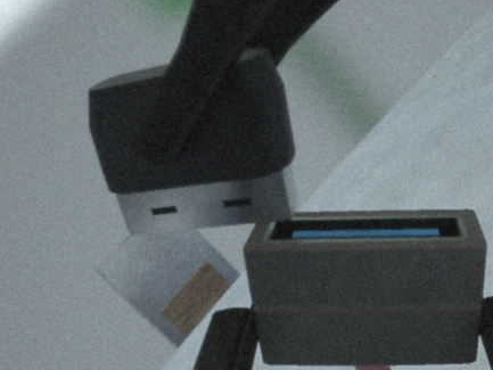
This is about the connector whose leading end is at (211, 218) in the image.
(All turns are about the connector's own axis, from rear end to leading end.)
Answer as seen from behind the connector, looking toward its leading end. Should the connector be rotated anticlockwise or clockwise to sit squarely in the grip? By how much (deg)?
Clockwise, 11.2°
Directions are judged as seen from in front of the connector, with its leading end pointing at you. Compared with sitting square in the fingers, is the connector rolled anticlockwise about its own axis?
No
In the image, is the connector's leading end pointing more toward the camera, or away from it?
Away
